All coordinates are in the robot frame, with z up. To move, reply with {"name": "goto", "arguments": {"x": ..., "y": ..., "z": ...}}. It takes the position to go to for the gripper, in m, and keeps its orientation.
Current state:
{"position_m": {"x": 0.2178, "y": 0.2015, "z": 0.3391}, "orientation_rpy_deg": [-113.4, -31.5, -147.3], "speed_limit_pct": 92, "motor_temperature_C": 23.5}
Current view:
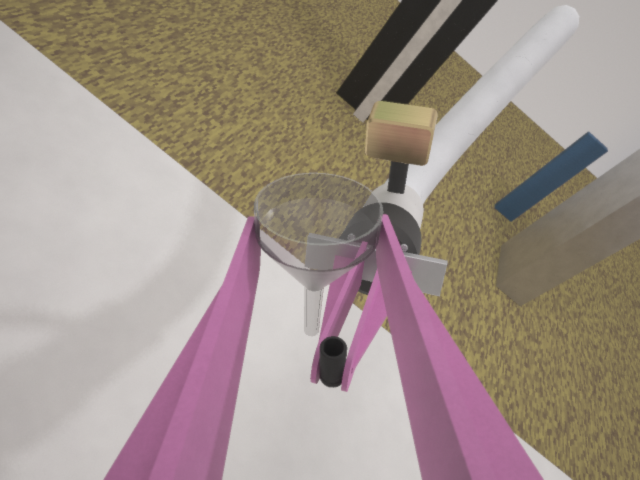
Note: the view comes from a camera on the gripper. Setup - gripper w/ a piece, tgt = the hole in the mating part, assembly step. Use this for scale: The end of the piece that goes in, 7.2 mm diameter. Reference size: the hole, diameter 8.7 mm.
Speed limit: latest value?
92%

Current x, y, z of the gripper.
{"x": 0.2178, "y": 0.2015, "z": 0.3391}
